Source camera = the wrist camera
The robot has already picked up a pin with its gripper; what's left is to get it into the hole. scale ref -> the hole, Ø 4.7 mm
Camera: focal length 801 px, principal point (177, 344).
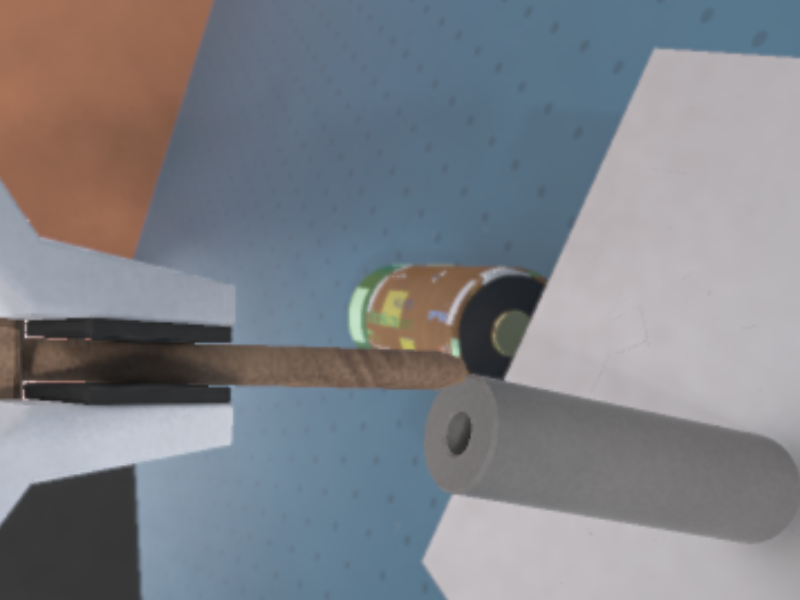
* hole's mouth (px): (456, 432)
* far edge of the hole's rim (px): (444, 429)
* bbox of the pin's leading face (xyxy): [453, 358, 465, 383]
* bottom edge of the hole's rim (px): (451, 453)
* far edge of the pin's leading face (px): (453, 370)
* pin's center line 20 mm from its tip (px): (275, 366)
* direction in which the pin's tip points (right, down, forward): [0.99, 0.03, 0.16]
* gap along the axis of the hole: 3 mm
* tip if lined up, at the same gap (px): (435, 428)
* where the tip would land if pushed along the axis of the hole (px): (480, 375)

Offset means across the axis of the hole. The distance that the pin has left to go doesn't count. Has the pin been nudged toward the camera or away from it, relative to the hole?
Toward it

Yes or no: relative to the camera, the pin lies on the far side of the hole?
No

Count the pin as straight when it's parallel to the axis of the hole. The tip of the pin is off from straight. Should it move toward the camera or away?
away

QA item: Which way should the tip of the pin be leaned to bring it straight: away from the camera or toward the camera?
The tip should be leaned 4° away from the camera.
